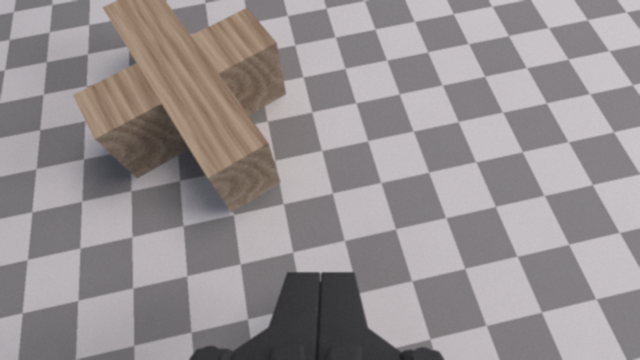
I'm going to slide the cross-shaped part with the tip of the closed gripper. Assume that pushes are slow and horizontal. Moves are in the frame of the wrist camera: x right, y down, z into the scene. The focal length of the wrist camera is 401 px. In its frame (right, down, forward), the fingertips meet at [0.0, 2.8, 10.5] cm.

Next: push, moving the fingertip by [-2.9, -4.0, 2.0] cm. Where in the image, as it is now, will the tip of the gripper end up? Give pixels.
[227, 142]

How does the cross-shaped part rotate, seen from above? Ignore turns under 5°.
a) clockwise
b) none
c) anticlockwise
b

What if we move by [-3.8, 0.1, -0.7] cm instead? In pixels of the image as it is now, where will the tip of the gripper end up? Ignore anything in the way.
[163, 301]

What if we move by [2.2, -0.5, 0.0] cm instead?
[407, 270]

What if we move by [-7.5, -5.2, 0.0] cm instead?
[35, 88]

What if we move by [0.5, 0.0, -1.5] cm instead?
[345, 307]
